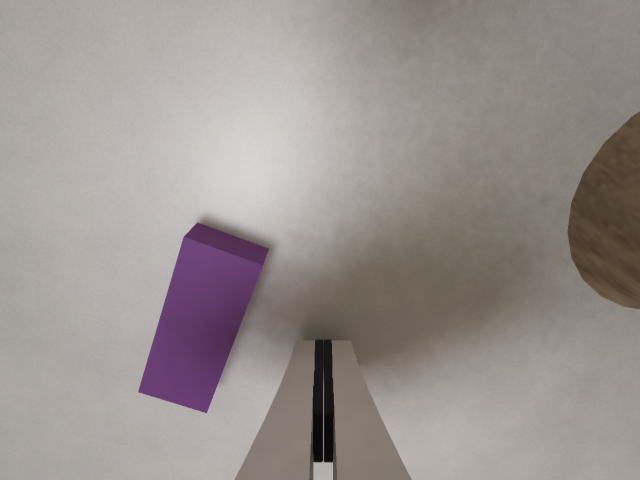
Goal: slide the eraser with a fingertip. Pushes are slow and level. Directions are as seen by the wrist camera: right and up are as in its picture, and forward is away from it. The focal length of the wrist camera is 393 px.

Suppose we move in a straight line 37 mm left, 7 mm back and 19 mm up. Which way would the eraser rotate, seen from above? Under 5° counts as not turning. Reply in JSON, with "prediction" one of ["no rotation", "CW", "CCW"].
{"prediction": "CCW"}

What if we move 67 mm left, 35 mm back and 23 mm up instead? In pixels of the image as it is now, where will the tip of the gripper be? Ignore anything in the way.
(36, 308)
